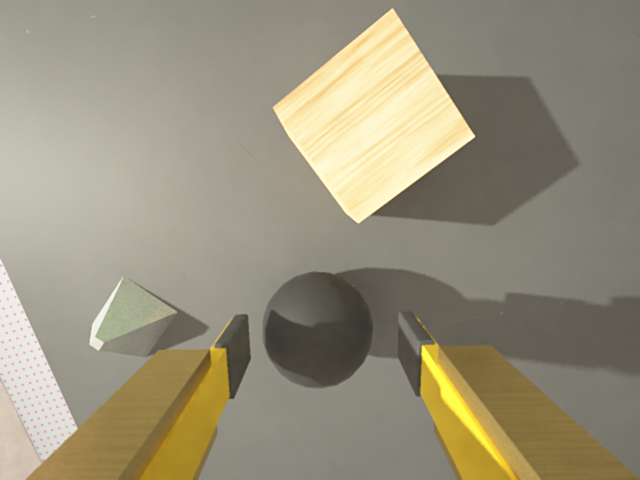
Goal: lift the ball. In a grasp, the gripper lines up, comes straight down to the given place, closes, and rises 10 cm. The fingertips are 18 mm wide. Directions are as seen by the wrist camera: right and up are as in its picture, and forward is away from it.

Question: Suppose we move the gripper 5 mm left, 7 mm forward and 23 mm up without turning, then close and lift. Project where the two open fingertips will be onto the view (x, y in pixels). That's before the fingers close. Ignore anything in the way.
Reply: [243, 279] and [382, 277]

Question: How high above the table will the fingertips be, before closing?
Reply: 35 mm

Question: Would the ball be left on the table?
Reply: Yes.
